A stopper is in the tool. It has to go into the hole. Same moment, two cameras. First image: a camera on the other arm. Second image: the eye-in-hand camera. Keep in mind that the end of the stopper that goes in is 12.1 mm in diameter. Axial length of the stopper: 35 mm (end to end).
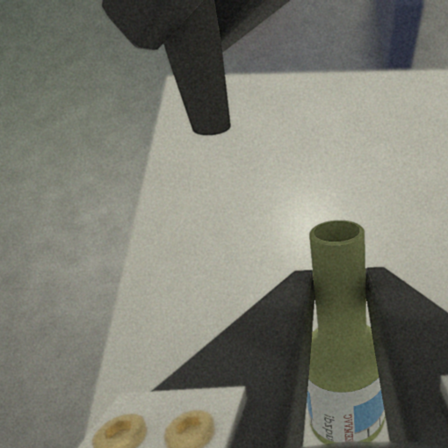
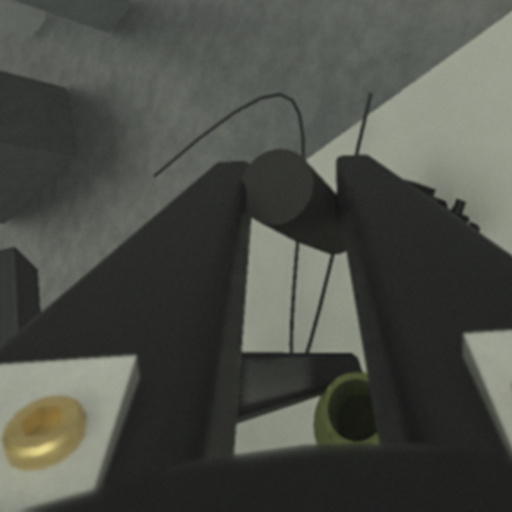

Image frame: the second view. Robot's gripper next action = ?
Swing the stopper's tail end 12° right and 7° up in the image, pivoting on its leading end. Shift the stopper 2.3 mm right and 31.6 mm down in the image. Then push it straight in.
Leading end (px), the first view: (211, 127)
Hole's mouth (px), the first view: (336, 230)
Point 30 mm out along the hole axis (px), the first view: (330, 119)
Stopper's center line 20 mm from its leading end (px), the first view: (192, 42)
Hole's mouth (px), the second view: (355, 409)
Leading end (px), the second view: (335, 231)
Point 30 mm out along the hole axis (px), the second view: (349, 394)
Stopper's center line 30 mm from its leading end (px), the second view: (286, 194)
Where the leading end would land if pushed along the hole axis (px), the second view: (343, 270)
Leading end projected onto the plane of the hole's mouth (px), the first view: (231, 225)
